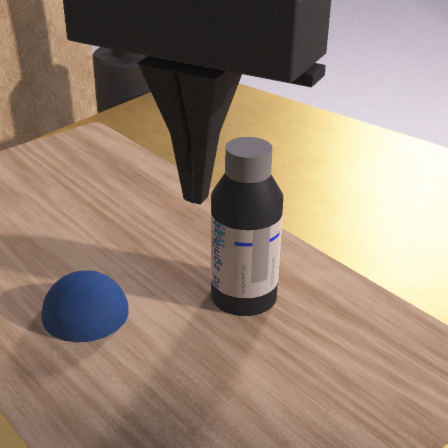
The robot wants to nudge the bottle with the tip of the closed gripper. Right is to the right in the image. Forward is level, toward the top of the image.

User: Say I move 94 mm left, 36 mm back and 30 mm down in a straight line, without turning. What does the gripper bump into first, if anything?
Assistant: Nothing
